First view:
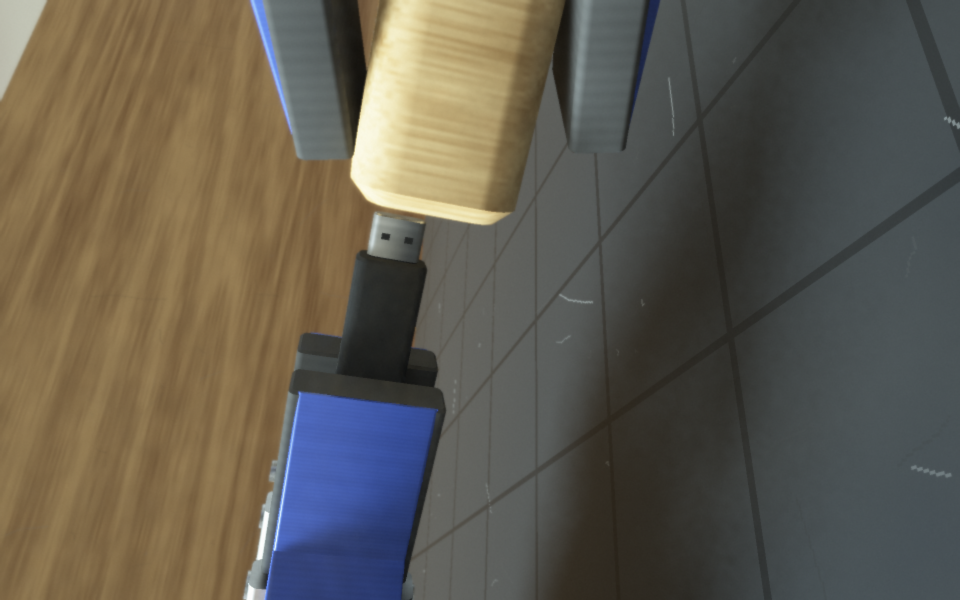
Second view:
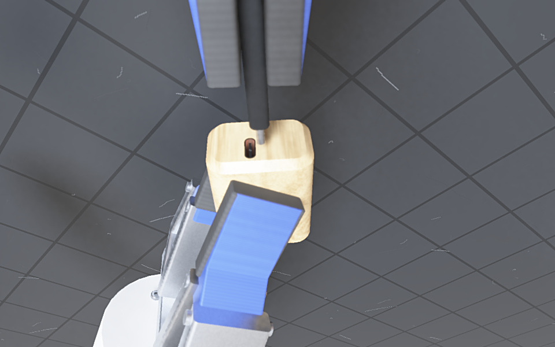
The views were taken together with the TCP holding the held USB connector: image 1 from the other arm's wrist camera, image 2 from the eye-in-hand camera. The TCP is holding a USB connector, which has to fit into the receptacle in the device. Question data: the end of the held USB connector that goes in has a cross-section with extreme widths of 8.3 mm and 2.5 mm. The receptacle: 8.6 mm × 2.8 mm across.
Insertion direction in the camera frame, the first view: [0.22, -0.93, -0.30]
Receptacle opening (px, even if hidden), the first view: (404, 194)
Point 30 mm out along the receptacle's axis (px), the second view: (241, 63)
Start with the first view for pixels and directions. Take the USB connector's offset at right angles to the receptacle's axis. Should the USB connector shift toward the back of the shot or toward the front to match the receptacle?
Toward the front
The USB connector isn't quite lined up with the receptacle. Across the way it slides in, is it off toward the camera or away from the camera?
away
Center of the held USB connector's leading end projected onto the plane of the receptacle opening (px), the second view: (261, 146)
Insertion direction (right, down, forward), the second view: [0.02, 0.69, 0.72]
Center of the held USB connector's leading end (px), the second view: (260, 136)
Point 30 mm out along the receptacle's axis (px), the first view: (370, 373)
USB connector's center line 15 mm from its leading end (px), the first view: (383, 305)
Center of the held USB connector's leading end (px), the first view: (400, 216)
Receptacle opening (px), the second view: (250, 148)
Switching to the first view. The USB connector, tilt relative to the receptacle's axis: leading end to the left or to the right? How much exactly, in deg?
0 degrees
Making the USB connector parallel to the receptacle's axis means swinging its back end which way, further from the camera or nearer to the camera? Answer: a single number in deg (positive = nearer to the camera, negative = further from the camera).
0
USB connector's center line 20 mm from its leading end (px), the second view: (256, 80)
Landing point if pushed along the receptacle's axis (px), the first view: (405, 190)
